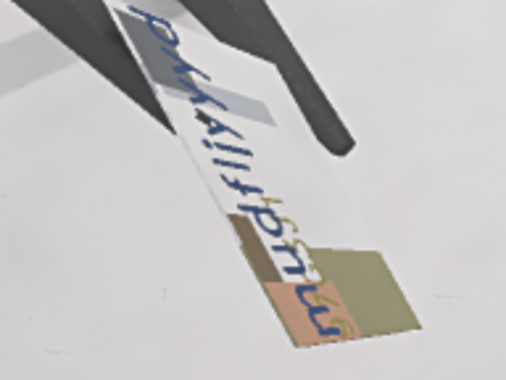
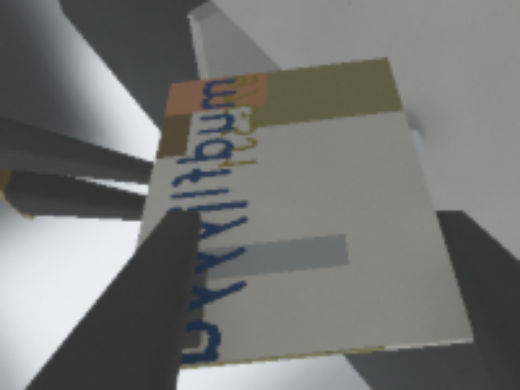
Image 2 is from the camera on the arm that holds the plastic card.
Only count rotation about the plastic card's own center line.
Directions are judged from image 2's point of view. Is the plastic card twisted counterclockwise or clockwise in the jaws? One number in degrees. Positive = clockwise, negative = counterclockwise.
-7.9
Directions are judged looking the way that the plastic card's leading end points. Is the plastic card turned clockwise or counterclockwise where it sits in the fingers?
Counterclockwise
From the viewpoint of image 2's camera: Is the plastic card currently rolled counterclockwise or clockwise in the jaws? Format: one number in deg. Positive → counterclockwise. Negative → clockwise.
7.9
